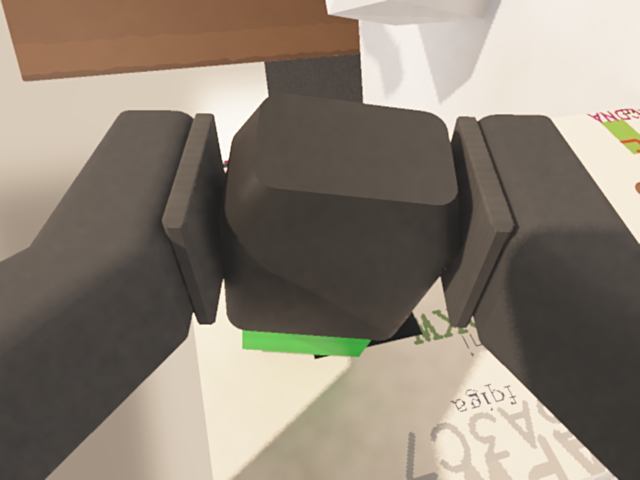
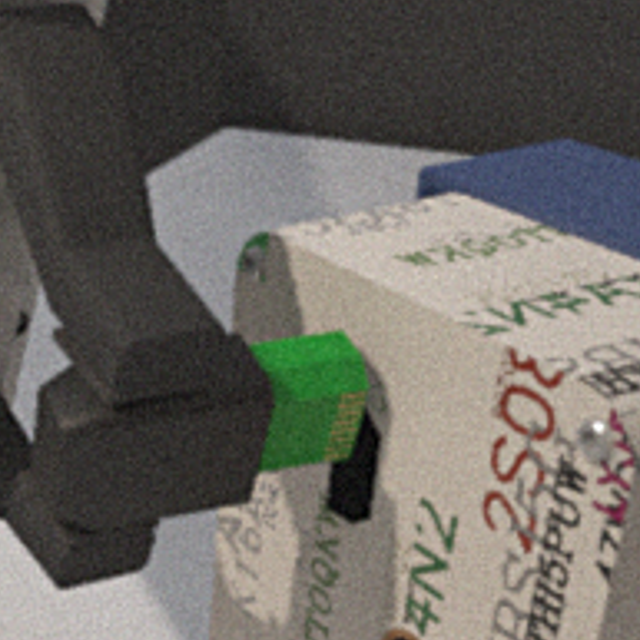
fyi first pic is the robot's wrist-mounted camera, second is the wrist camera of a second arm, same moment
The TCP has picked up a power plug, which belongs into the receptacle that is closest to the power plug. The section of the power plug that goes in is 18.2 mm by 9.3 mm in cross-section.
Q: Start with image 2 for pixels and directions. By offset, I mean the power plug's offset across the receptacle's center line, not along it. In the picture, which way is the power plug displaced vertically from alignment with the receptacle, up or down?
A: Up
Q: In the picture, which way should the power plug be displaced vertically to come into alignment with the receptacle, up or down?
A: Down
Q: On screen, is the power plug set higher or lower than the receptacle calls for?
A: higher
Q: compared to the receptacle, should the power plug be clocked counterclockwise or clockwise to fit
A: counterclockwise
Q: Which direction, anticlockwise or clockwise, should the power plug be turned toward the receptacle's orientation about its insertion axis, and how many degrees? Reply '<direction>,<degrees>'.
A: anticlockwise,16
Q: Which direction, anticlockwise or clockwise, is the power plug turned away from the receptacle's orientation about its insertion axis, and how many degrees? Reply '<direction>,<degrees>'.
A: clockwise,16
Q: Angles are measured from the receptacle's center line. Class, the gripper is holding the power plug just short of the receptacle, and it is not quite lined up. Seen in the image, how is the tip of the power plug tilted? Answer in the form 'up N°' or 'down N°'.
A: down 4°
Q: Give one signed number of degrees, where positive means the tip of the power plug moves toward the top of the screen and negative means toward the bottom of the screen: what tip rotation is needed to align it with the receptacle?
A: 4
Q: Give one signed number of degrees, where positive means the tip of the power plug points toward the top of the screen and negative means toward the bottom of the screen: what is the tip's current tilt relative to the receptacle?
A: -4
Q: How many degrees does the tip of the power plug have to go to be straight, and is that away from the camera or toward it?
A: 9°, away from the camera
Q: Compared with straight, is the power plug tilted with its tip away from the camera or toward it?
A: It's tilted with its tip toward the camera.
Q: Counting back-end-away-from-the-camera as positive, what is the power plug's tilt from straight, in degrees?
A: 9 degrees
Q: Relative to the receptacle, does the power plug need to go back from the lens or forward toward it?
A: Back from the lens, 5.5 mm.
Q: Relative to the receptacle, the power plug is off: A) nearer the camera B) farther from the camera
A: A
